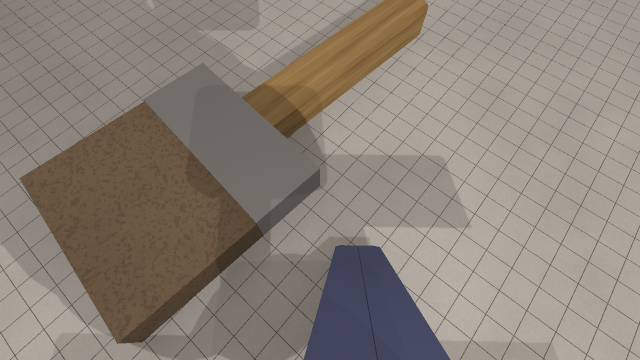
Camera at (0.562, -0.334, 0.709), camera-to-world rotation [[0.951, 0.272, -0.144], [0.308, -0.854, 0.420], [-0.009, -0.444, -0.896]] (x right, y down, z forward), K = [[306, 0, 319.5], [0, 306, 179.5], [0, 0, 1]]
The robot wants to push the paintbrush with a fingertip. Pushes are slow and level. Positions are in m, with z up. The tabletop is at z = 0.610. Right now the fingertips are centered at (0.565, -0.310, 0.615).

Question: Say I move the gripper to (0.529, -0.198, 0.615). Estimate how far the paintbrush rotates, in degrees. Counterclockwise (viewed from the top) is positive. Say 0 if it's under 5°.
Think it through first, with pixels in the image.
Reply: The push goes from (356, 251) to (343, 4).
In the image, it goes mostly up.
The center of mass is at (239, 136).
The push's line passes right of the center of mass.
Pushing up, right of the center of mass, turns it counterclockwise.
Answer: 20
